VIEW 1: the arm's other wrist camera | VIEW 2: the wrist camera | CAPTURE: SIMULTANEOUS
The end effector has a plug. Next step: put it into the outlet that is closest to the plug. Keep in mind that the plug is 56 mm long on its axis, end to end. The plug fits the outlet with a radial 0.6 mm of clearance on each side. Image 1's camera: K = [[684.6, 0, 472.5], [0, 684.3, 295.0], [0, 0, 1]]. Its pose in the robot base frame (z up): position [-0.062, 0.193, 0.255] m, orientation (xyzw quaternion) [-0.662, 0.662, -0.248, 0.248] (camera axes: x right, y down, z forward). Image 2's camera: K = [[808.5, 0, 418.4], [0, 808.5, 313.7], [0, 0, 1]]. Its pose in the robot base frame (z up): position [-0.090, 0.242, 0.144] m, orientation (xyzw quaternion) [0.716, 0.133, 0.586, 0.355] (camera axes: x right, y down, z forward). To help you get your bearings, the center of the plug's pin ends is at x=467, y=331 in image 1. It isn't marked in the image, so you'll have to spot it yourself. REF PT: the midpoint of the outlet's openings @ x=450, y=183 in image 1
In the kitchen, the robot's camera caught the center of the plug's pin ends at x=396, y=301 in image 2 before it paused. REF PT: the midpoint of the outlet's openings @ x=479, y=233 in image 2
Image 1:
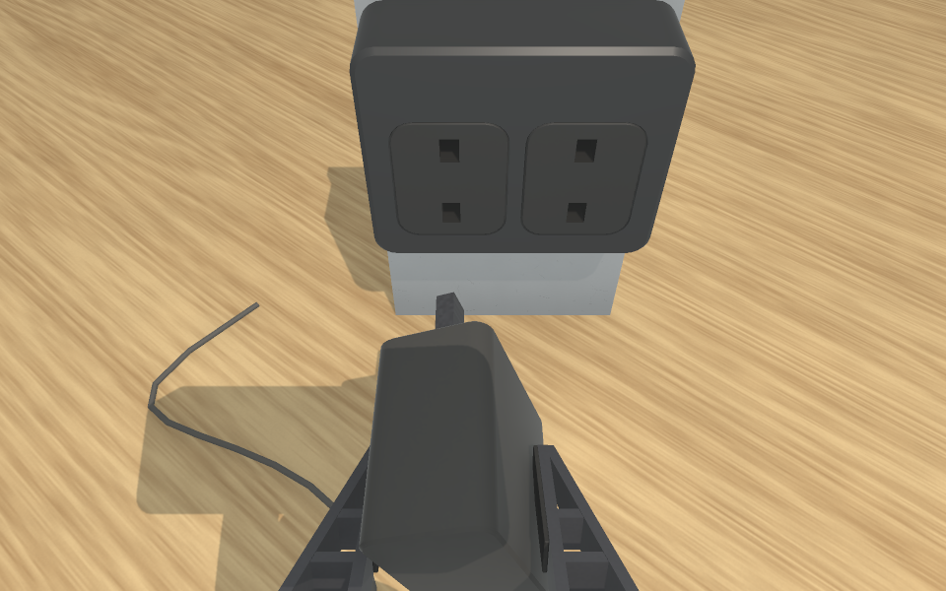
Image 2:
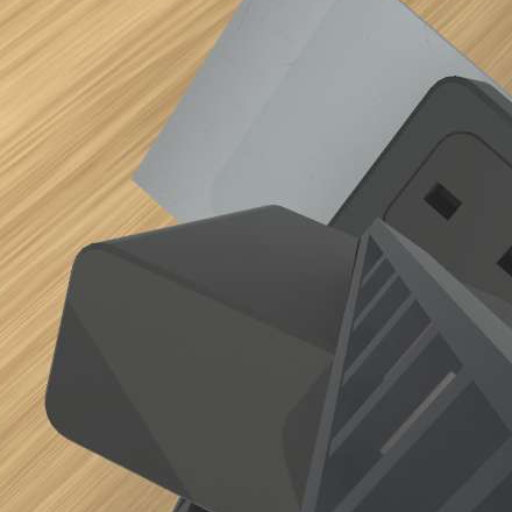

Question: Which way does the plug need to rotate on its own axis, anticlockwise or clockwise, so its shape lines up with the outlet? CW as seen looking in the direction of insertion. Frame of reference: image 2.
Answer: clockwise

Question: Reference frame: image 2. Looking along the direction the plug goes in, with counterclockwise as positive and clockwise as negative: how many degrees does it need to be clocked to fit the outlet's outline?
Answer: -19°

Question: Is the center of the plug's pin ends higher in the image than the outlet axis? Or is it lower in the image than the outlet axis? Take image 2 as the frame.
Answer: lower

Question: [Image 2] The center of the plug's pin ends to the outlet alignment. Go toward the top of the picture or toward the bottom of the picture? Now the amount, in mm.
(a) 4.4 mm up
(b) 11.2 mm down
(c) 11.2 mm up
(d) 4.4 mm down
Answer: a

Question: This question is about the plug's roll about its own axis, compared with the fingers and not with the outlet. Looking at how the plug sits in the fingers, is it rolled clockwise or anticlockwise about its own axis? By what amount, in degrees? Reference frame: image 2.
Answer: anticlockwise, 19°

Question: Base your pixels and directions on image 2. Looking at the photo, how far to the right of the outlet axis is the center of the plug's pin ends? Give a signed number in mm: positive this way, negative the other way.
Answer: -2.6

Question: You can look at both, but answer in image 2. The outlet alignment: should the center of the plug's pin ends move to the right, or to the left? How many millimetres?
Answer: right, 2.6 mm

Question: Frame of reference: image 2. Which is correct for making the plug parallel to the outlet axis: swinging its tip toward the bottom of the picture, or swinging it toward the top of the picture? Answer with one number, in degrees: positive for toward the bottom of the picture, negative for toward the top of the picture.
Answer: 0
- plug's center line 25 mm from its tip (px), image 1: x=466, y=427
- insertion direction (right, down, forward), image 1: [0.00, -0.75, 0.66]
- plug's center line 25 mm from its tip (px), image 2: x=340, y=340
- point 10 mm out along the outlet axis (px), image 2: x=469, y=239
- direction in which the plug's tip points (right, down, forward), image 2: [0.28, -0.23, 0.93]
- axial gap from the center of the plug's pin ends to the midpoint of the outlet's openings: 53.0 mm
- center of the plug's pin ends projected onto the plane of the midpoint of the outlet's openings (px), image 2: x=467, y=252
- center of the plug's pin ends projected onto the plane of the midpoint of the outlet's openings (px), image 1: x=468, y=181
